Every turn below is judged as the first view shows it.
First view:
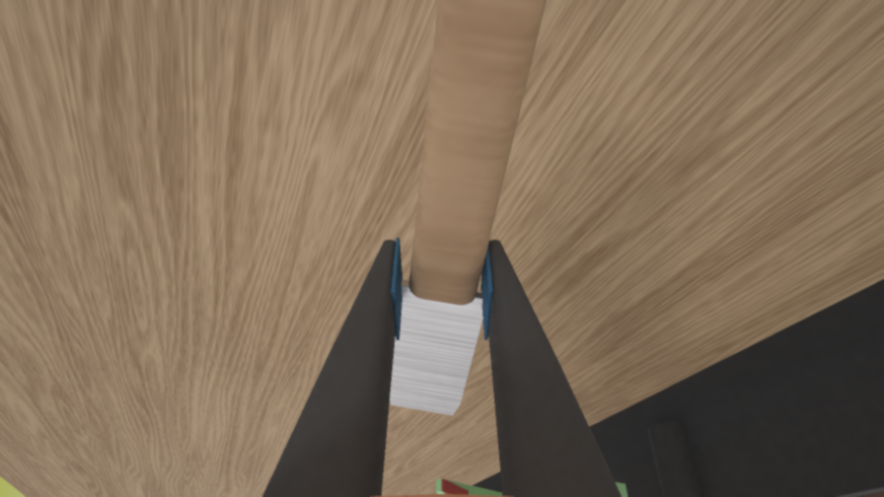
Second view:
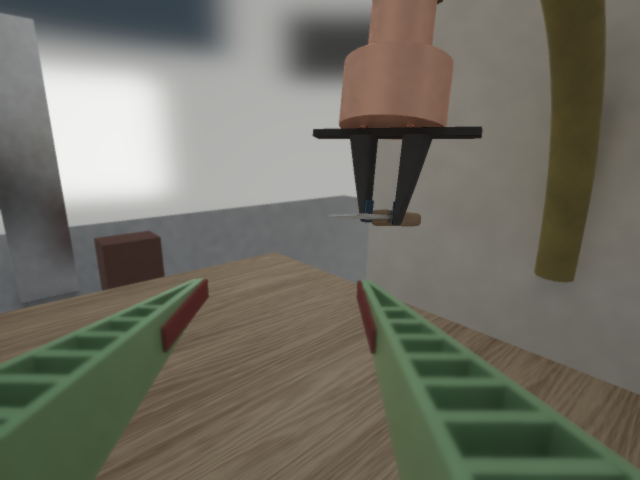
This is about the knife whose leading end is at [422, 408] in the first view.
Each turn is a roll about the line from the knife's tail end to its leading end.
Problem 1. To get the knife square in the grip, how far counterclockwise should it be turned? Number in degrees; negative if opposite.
7
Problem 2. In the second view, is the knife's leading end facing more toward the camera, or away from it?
toward
